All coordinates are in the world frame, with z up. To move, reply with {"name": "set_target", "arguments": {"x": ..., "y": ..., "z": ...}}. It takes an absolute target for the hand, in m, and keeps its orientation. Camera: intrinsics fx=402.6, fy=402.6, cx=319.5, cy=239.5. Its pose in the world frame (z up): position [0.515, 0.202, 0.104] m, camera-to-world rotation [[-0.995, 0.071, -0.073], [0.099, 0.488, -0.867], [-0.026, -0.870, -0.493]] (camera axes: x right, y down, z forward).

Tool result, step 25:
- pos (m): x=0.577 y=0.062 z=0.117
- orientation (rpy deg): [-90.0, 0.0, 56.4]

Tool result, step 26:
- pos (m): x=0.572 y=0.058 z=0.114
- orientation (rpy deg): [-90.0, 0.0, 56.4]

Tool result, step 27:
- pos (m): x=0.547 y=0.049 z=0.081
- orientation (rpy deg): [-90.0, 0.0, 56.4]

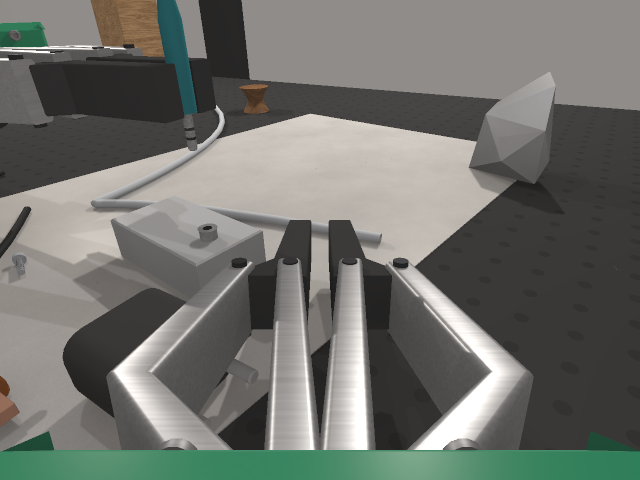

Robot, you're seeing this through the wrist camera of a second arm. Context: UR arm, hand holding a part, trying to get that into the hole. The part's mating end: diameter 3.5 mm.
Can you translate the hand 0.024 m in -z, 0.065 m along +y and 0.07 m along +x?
{"name": "set_target", "arguments": {"x": 0.617, "y": 0.114, "z": 0.057}}

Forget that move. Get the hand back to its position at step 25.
{"name": "set_target", "arguments": {"x": 0.577, "y": 0.062, "z": 0.117}}

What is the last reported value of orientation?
[-90.0, 0.0, 56.4]
